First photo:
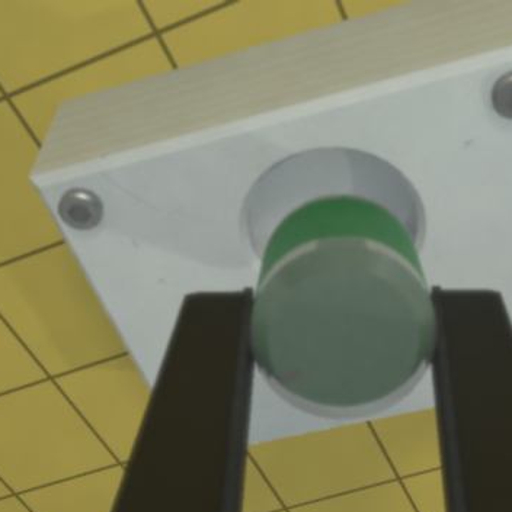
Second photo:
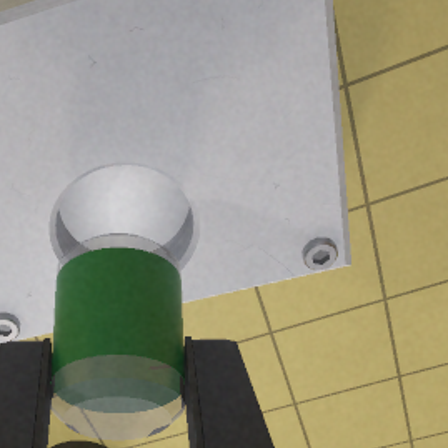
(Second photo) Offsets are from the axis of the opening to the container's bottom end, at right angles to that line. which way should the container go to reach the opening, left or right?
right
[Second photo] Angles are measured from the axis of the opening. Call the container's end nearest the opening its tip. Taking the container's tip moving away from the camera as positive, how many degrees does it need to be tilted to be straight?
19°
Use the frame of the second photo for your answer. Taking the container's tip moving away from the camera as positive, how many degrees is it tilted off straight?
-19°
